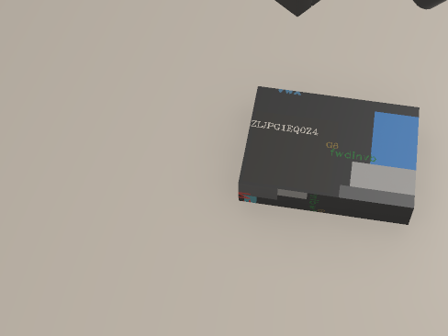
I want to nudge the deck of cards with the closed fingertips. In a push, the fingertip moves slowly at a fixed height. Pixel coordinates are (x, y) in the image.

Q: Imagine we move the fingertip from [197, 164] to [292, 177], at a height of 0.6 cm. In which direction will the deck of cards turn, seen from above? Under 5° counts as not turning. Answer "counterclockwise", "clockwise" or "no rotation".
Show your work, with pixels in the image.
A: In the image, it goes mostly right.
The center of mass is at [330, 153].
The push's line passes below the center of mass.
Pushing right, below the center of mass, turns it counterclockwise.
Answer: counterclockwise
